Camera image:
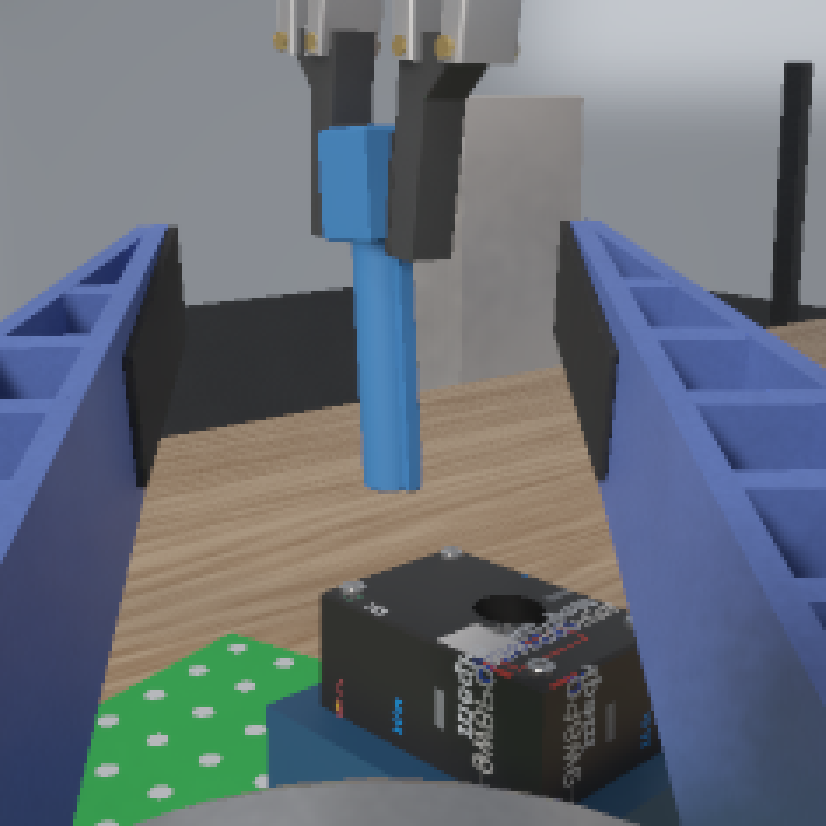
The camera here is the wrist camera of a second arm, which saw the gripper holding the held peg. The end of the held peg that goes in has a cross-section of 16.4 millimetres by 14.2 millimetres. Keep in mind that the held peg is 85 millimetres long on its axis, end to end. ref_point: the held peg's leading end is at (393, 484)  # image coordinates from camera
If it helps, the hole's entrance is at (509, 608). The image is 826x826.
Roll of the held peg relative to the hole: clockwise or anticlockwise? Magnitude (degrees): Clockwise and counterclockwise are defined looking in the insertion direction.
8 degrees clockwise

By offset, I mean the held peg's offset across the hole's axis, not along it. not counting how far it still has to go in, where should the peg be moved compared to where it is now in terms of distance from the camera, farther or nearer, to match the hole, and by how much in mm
nearer, 23 mm

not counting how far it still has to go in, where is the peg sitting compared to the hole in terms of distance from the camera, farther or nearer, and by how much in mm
farther, 23 mm

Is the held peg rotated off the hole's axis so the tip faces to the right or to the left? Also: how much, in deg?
3 degrees right

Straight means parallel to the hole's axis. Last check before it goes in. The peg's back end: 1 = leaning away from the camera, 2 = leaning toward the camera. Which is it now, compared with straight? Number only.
1

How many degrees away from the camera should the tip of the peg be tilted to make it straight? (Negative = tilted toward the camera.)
3°
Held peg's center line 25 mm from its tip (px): (388, 382)
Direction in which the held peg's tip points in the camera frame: [0.05, 0.99, 0.13]
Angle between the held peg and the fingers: 7 degrees
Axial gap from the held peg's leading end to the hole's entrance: 21 mm
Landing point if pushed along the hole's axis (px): (393, 568)
